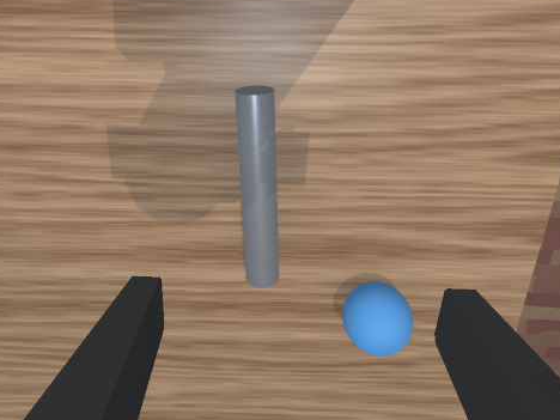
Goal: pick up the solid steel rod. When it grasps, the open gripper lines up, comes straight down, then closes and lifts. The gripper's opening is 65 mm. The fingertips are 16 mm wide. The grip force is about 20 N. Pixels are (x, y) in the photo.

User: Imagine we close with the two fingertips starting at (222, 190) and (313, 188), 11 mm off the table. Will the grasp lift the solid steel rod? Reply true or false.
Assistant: true
